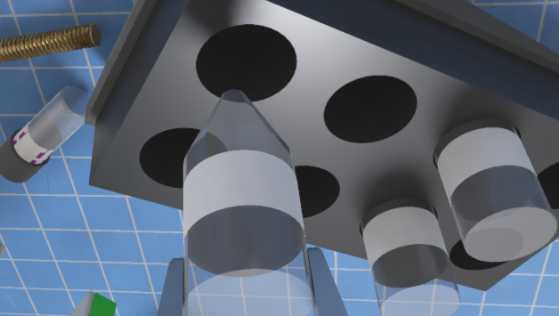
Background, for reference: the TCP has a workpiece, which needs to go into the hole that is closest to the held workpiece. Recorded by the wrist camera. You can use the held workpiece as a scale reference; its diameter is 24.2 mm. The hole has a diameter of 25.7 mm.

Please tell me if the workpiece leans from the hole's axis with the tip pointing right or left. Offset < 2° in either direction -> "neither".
neither
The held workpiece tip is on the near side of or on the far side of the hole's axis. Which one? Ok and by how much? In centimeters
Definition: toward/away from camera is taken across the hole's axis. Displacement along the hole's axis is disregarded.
0.09 cm to the near side
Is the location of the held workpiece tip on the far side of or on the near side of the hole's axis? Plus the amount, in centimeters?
0.09 cm to the near side
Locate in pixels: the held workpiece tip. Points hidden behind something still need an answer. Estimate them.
[233, 98]
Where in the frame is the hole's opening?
[246, 65]
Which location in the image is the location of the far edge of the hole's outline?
[249, 102]
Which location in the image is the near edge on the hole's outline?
[243, 24]
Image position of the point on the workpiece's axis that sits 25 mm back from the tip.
[239, 177]
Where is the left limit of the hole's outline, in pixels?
[196, 69]
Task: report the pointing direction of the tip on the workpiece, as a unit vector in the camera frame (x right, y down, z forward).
[-0.06, -0.73, 0.68]
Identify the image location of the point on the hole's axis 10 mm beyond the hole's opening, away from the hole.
[249, 92]
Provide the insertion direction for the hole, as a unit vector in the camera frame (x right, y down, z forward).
[-0.06, -0.73, 0.68]
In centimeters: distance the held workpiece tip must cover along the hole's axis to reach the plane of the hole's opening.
1.29 cm
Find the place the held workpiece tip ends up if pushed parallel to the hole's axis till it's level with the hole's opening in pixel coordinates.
[230, 64]
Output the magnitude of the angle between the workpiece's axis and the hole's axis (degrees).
0.0
